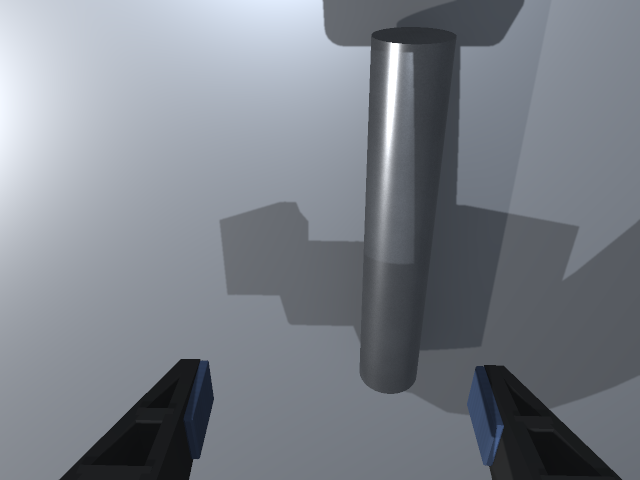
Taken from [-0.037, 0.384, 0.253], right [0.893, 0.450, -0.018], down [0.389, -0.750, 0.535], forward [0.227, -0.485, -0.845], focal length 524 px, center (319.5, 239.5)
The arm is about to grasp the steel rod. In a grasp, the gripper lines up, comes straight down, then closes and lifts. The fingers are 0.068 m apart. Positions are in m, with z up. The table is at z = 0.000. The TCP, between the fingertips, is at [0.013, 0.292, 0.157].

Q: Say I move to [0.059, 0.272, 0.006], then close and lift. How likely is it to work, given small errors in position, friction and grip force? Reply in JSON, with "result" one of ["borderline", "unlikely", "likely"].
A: {"result": "borderline"}
